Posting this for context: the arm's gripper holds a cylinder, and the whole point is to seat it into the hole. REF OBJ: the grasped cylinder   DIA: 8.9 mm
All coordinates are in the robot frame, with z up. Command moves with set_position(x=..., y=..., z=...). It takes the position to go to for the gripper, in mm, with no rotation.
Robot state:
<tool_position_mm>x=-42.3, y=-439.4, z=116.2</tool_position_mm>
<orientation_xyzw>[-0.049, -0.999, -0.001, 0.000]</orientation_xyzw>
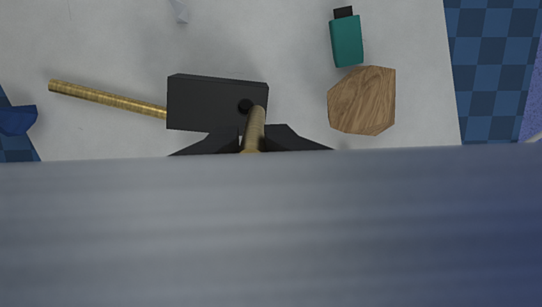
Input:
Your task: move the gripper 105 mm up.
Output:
set_position(x=-42.3, y=-439.4, z=221.2)
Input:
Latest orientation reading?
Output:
[-0.049, -0.999, -0.001, 0.000]
